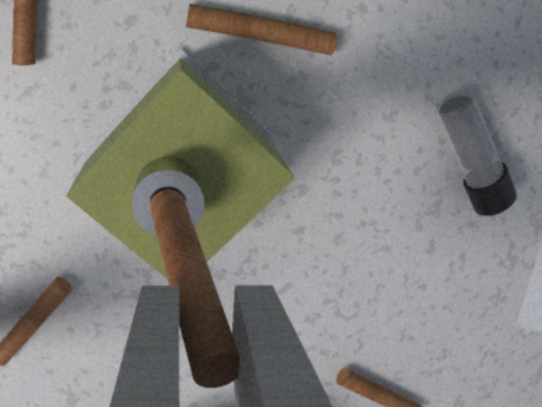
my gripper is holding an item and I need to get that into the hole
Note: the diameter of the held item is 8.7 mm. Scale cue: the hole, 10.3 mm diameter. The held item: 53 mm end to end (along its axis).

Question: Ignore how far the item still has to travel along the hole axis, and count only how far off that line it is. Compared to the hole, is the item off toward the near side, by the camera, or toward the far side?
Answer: Toward the near side, 8.2 mm.

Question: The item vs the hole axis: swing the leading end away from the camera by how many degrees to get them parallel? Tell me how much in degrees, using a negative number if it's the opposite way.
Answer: 11

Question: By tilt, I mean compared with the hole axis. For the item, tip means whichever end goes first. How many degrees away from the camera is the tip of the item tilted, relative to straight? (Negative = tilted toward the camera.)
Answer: -11°
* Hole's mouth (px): (168, 204)
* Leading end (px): (167, 205)
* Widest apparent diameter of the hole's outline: 36 px
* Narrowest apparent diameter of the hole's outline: 34 px
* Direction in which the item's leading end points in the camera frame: [-0.18, -0.57, 0.80]
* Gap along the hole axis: 22.0 mm
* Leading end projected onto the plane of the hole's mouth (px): (168, 177)
